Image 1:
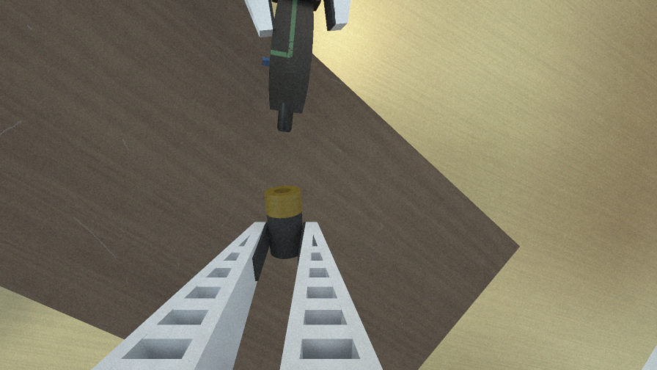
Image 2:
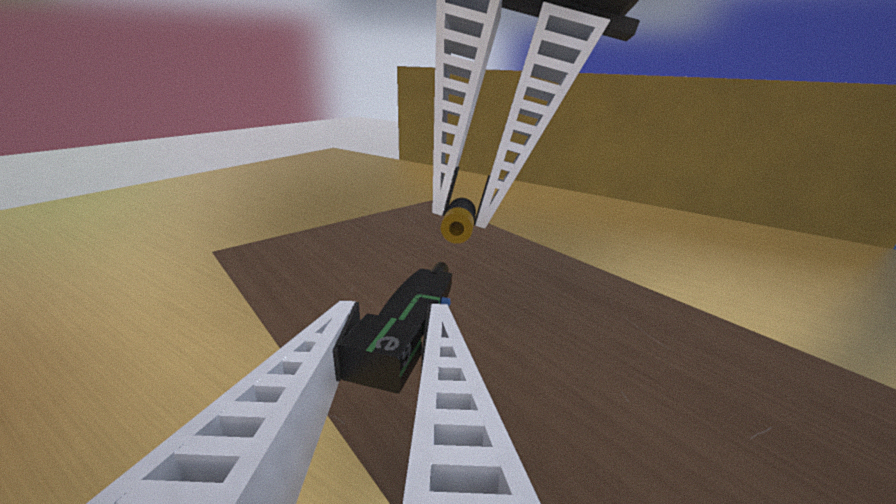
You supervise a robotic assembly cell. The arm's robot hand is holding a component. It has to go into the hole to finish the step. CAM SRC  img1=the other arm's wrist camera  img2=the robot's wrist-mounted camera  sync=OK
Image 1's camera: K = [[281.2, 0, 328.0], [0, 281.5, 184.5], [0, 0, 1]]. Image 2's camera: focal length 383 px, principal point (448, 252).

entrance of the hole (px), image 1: (282, 190)
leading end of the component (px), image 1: (284, 131)
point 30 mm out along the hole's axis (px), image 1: (276, 109)
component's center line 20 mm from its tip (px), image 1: (288, 77)
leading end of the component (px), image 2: (442, 267)
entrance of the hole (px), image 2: (456, 228)
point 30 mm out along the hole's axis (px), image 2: (447, 257)
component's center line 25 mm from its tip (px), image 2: (419, 299)
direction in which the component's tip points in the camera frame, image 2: [0.28, -0.37, 0.88]
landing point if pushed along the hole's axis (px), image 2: (449, 245)
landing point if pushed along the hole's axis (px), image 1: (288, 184)
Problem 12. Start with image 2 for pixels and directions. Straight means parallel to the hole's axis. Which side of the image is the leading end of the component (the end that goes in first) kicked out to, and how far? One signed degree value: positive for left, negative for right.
-9°
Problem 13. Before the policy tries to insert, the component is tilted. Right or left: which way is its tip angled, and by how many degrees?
Right, 9 degrees
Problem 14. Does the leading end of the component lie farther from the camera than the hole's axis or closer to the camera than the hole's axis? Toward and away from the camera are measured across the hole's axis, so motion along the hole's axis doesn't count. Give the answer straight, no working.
farther
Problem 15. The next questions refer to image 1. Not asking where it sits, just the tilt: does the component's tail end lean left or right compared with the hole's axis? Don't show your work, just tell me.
right
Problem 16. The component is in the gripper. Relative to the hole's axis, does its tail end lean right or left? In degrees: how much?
9° right
